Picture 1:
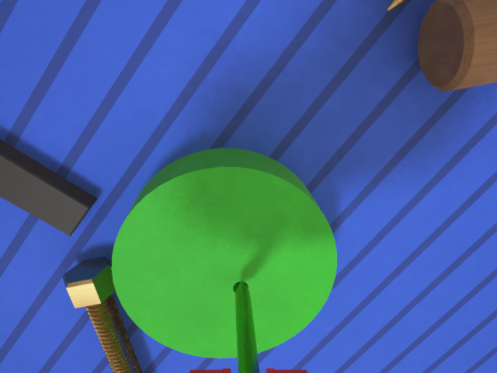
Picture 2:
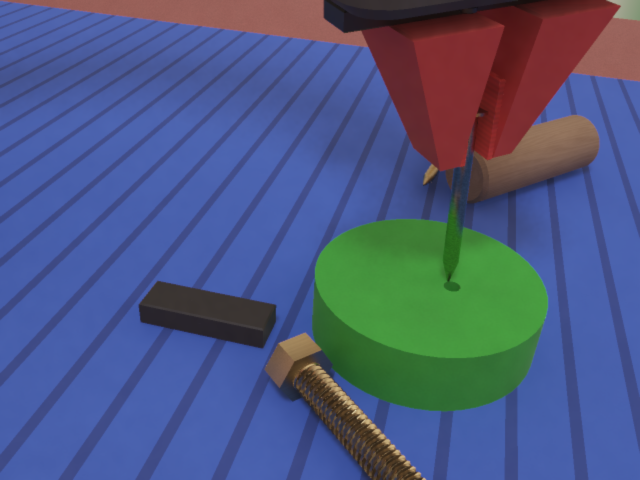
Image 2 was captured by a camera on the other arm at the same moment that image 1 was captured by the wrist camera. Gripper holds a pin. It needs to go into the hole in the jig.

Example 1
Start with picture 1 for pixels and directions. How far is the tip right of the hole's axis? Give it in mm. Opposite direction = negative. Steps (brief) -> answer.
Tip at (241, 281), hole at (240, 288)
Gap along the axis ≈ 0.2 mm
Pushed straight in, it lands at (241, 281)
Its miss has a component of 1.5 px right
Scale that way ≈ 2.54 px/mm
Offset = 1.5 / 2.54 = 0.6 mm
So: 0.6
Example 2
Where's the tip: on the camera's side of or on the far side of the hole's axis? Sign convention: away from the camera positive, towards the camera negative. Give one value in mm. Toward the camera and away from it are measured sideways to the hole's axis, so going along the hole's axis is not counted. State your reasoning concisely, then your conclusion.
Picture 1: tip at (241, 281), hole at (240, 288)
Picture 2: tip at (448, 281), hole at (452, 286)
Let g be the gap along the axis, d the offset away from picture 1's camera, and s the offset to the right in picture 1
s ≈ 0.6 mm
In picture 1 it looks -2.4 mm out along the axis: 0.61 g + 0.8 d = -2.4
In picture 2 it looks 1.7 mm out along the axis: 0.82 g - 0.41 d + 0.41 s = 1.7
Solving: g = 0.2 mm, d = -3.2 mm
So: -3.2
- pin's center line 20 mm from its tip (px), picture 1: (244, 314)
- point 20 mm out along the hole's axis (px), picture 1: (244, 324)
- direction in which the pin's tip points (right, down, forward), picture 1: [-0.06, -0.30, 0.95]
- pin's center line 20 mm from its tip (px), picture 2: (454, 234)
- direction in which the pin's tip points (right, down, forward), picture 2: [-0.01, 0.87, 0.50]
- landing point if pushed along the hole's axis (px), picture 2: (447, 281)
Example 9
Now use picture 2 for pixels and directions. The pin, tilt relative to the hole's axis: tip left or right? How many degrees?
right, 3°
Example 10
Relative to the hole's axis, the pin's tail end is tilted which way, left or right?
left
